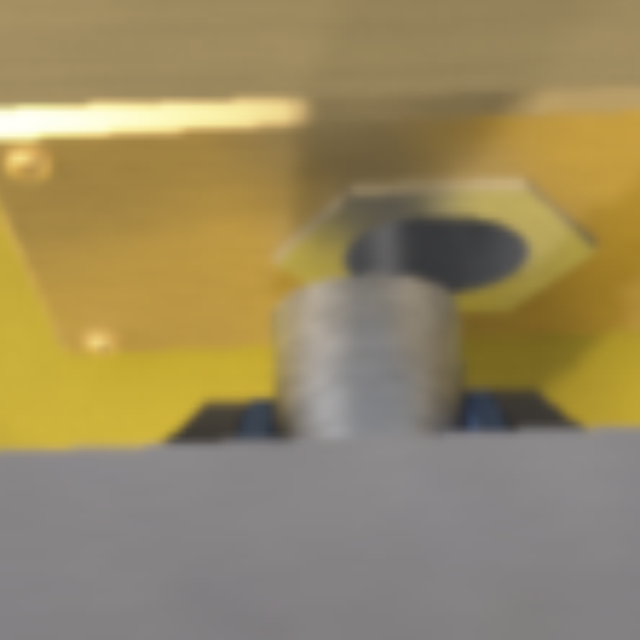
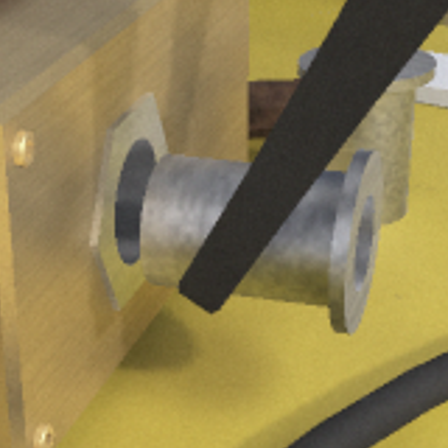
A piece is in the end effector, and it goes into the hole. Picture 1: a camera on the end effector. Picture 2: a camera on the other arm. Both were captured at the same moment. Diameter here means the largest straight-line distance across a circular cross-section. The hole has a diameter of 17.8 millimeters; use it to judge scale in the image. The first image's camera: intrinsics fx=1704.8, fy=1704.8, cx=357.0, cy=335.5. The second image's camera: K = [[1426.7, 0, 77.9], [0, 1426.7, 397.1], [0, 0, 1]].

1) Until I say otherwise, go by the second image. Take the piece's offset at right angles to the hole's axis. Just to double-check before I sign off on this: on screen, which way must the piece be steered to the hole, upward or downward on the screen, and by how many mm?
Upward, 2.1 mm
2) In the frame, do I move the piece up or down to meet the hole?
up
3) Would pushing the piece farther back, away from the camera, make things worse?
No
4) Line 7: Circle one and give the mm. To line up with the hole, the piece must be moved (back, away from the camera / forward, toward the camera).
Back, away from the camera, 6.7 mm
